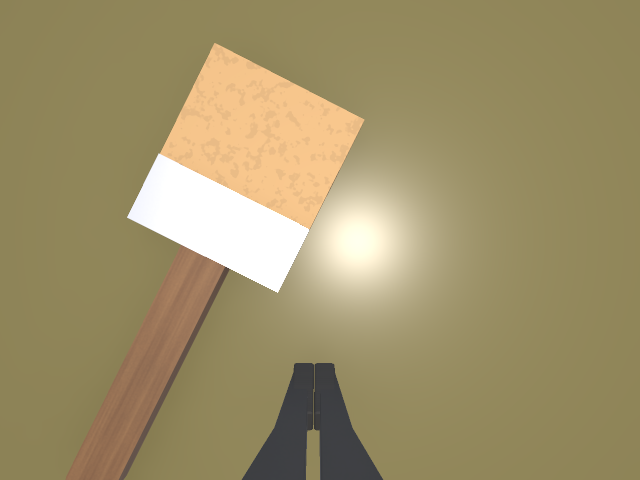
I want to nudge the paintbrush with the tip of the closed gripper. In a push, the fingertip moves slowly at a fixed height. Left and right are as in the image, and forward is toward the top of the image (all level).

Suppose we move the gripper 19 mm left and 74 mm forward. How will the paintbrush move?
It slides, and turns counterclockwise by about 25° (seen from above).

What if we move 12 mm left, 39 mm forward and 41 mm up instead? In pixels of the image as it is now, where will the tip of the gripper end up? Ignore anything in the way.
(270, 286)

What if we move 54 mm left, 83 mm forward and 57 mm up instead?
(65, 99)
